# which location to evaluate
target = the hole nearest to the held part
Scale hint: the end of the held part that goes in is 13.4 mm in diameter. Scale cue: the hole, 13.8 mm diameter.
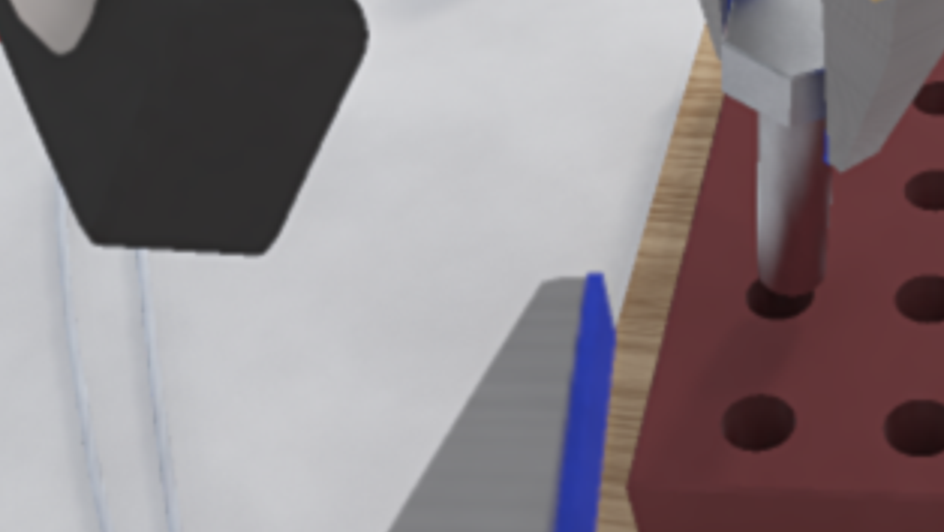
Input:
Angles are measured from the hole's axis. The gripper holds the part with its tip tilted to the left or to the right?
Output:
The tip is tilted to the left.
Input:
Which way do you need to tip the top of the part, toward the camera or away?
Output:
away
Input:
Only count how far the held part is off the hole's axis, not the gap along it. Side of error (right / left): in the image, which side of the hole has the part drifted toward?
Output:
Right
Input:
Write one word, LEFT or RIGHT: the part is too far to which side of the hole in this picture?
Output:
RIGHT
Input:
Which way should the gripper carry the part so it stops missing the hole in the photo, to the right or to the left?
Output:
It should carry it to the left.
